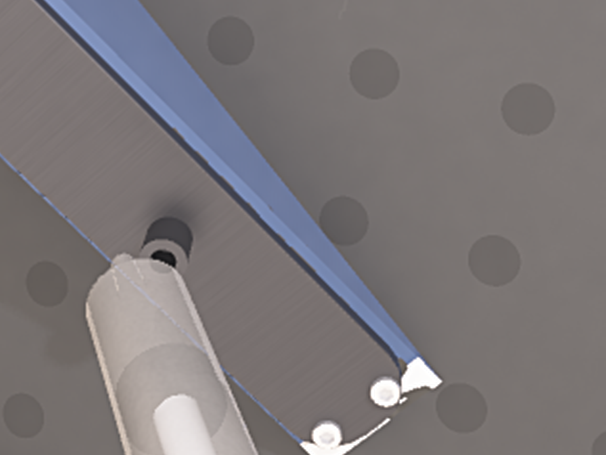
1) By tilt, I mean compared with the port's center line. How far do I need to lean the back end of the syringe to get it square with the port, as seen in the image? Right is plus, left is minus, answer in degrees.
-21°
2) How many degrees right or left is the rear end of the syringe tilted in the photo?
21° right.
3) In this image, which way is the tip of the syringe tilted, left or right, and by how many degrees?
Left, 21 degrees
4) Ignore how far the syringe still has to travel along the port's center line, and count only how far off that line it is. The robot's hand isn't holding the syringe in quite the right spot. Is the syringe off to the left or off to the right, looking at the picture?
It's off to the left.
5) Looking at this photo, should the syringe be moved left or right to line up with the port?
It should be moved right.
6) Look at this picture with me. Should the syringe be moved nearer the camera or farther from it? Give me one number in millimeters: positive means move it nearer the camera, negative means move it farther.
-10.9 mm
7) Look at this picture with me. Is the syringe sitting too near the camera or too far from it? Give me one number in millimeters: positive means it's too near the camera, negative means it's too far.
+10.9 mm
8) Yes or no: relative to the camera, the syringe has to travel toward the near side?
No
